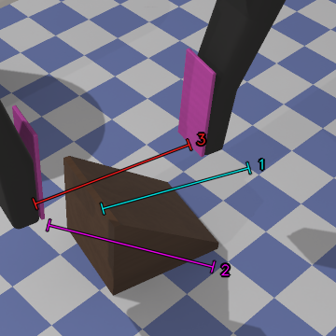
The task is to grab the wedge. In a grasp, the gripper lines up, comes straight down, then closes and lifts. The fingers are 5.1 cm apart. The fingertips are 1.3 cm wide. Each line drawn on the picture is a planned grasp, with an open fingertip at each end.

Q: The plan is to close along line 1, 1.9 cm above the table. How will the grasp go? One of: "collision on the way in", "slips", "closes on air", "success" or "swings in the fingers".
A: collision on the way in
